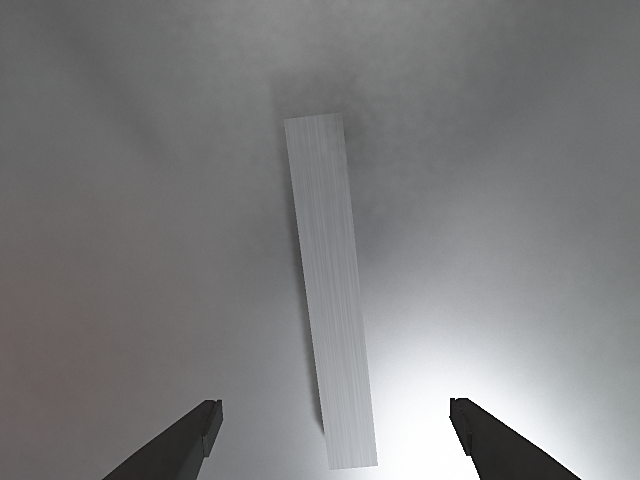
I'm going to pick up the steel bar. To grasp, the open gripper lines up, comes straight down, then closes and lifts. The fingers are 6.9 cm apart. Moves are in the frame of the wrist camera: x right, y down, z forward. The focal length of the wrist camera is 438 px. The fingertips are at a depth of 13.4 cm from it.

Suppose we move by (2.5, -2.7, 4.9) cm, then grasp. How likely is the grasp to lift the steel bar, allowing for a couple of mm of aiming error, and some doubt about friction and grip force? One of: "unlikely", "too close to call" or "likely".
too close to call

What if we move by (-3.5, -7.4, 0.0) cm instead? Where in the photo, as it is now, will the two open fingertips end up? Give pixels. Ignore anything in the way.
(110, 166) and (334, 161)

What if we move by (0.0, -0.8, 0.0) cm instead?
(222, 382) and (449, 380)
